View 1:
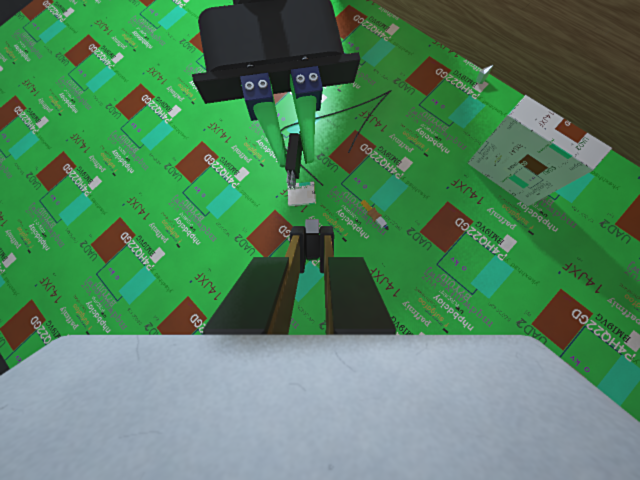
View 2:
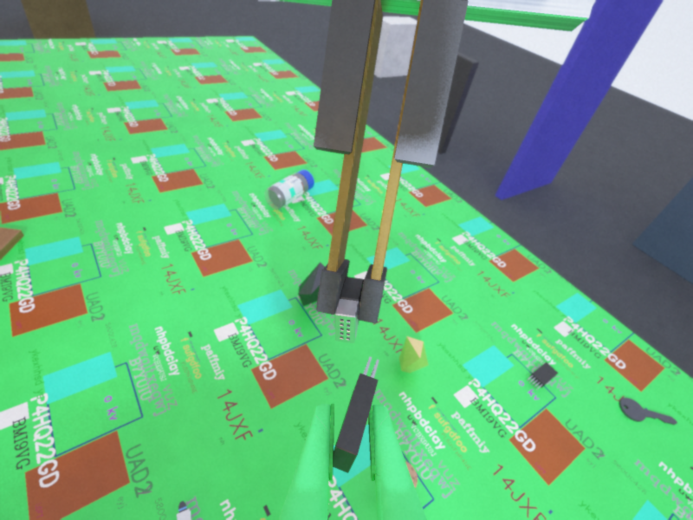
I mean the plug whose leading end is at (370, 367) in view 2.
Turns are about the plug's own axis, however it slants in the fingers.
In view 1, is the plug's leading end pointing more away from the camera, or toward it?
toward
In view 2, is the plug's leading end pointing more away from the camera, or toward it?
away
